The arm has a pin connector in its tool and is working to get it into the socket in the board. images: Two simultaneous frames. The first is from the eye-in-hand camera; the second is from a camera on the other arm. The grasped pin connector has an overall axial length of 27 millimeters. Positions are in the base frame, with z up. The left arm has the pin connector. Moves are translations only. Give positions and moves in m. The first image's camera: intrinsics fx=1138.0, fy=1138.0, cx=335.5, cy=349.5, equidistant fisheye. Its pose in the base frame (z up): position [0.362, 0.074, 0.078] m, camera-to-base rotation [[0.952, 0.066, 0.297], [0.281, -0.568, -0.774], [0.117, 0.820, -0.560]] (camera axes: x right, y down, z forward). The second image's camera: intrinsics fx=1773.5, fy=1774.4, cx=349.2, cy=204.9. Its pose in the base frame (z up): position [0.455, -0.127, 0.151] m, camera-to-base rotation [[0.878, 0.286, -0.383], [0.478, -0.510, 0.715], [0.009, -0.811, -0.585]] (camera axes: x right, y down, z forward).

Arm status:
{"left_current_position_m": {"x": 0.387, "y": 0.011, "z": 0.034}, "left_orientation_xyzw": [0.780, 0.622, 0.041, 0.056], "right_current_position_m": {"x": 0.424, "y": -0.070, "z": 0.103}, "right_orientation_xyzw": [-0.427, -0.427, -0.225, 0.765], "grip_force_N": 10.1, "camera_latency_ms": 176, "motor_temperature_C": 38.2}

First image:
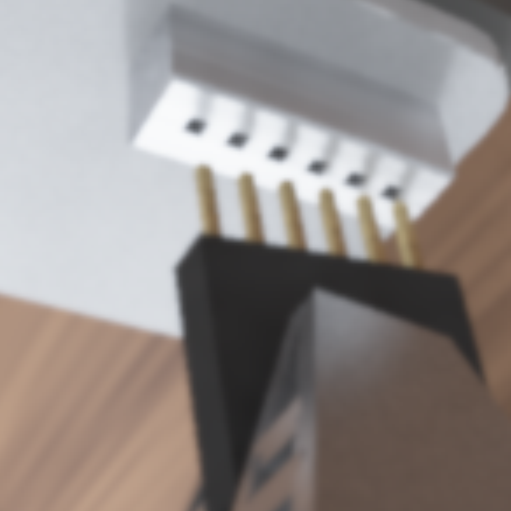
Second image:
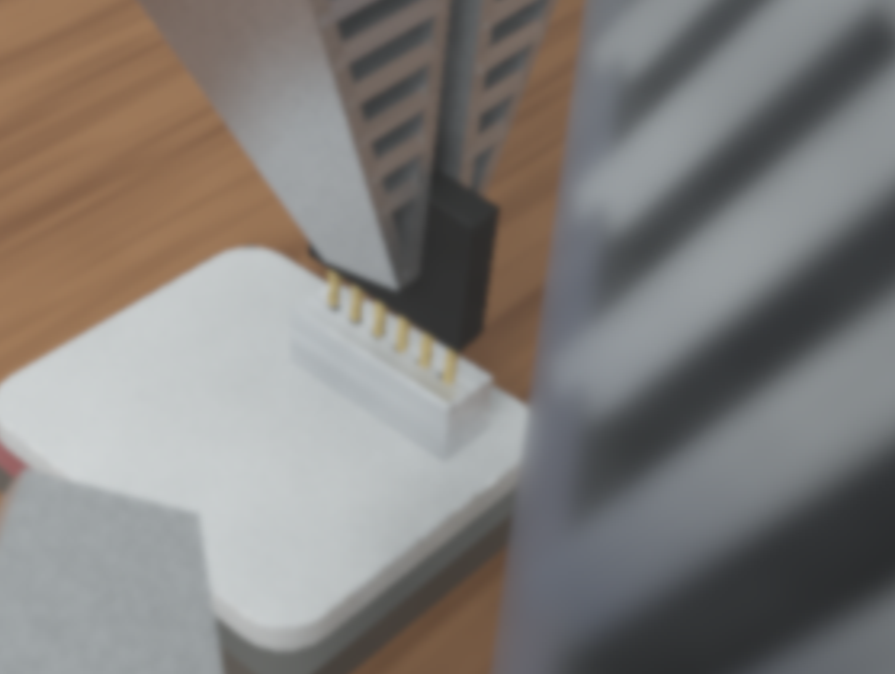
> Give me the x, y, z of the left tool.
{"x": 0.387, "y": 0.011, "z": 0.034}
